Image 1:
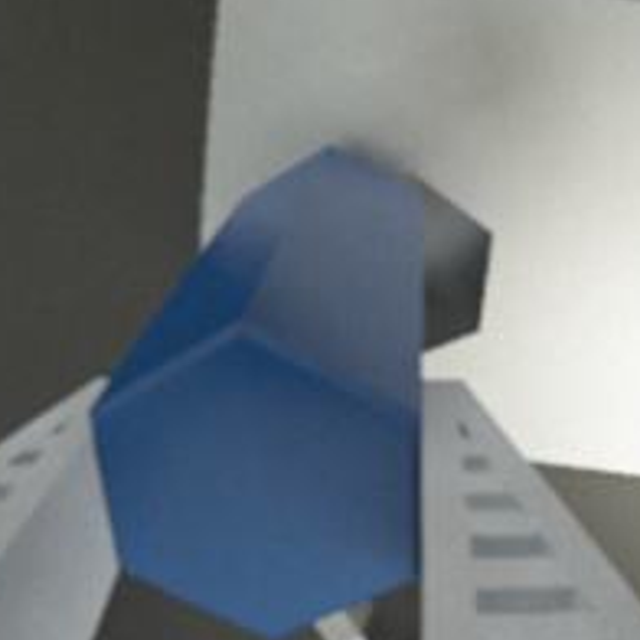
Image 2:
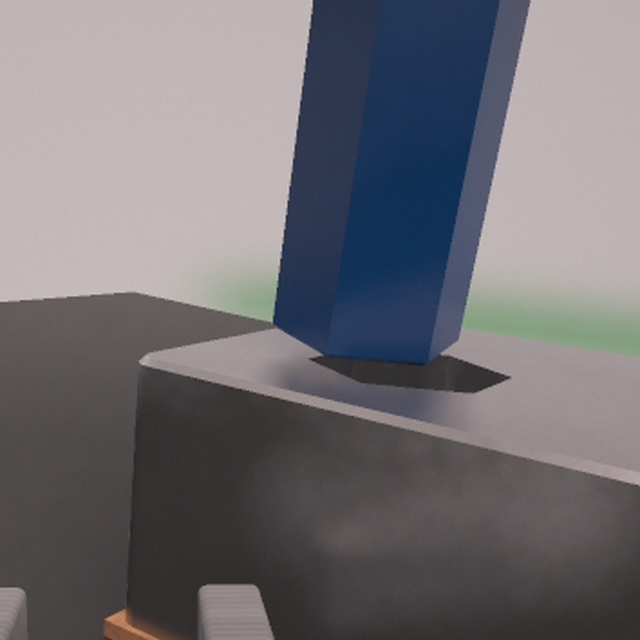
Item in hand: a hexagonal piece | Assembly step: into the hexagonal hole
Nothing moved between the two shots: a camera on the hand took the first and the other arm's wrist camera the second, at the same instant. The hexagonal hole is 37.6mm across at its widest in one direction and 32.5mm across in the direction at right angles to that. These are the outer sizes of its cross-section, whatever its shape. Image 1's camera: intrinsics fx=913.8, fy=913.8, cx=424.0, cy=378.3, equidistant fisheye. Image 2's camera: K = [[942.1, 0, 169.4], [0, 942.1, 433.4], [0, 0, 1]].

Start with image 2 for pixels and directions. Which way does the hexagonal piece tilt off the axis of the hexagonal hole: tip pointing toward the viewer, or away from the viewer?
away
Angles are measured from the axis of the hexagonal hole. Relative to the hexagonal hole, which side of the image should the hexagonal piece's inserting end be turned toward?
Right
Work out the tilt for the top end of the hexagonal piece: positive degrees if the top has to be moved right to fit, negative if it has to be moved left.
-3°
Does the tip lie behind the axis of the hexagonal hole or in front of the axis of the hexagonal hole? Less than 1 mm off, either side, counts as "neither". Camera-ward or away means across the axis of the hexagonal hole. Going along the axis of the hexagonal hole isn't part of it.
behind
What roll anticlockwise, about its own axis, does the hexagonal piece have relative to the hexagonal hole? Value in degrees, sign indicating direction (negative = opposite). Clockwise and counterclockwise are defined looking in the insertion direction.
6
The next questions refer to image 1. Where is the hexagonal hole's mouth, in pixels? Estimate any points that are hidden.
[399, 271]
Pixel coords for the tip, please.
[333, 243]
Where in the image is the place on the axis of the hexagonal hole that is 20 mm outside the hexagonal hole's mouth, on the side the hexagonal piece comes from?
[386, 298]
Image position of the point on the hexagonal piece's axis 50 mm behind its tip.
[299, 355]
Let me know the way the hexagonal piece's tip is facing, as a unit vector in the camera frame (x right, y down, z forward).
[0.00, -0.43, 0.91]
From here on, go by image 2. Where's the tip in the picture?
[364, 336]
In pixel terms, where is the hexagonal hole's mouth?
[408, 368]
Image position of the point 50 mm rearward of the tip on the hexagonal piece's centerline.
[410, 64]
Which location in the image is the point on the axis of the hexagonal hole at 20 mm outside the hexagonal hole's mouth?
[423, 260]
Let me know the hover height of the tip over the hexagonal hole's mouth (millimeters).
3.5 mm
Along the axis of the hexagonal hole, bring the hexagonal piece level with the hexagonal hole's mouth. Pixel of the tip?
[362, 353]
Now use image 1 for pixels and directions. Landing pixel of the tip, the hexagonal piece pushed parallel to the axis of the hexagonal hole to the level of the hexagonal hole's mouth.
[336, 239]
